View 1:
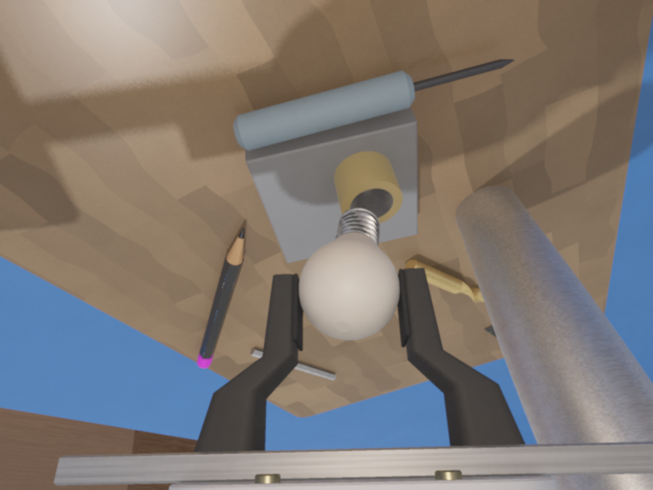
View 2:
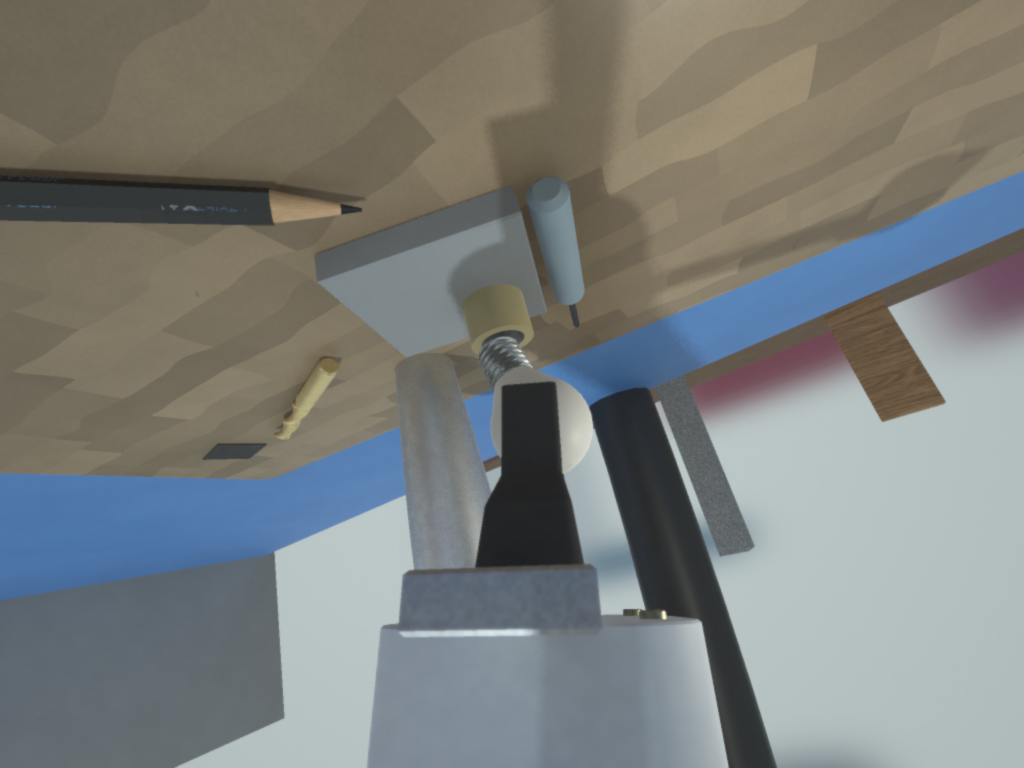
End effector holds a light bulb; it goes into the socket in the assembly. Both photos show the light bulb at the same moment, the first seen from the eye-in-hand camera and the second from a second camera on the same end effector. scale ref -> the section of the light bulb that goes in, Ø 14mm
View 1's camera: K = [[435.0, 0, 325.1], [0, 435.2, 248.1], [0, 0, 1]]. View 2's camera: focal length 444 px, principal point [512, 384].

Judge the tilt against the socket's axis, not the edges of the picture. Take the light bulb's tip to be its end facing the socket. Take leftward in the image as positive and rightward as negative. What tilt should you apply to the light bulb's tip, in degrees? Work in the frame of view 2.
-12.2°
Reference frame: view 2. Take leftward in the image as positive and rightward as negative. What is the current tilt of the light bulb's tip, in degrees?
12.2°
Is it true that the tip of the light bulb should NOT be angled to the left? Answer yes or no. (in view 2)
yes
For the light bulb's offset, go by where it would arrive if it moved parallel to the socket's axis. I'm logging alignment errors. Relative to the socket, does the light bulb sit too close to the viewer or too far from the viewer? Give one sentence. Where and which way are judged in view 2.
It sits too close to the viewer.
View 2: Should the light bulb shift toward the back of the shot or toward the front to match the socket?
Toward the back
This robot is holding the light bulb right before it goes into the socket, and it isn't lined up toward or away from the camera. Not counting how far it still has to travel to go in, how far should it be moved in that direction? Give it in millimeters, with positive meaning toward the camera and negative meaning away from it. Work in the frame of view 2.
-5.2 mm
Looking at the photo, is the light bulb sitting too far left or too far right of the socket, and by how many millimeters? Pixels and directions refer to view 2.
Too far left, 2.6 mm
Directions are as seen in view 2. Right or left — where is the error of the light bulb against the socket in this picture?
Left
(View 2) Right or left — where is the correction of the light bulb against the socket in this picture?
Right
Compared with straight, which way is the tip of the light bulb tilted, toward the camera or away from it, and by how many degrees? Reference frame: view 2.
Away from the camera, 16.7°
